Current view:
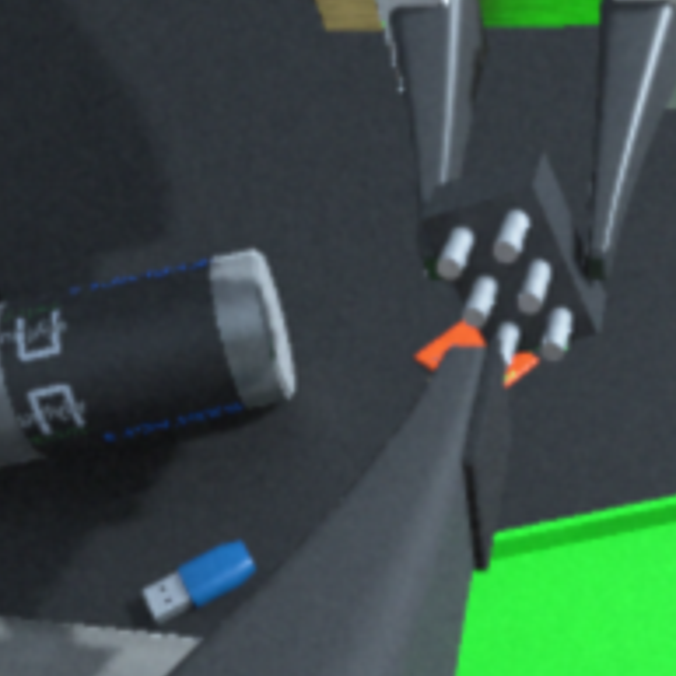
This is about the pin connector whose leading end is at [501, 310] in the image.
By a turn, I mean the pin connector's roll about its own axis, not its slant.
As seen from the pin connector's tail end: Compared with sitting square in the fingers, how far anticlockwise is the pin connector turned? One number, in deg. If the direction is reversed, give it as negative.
-18
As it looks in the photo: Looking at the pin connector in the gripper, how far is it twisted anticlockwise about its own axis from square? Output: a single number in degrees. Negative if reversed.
18
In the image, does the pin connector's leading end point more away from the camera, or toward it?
Toward
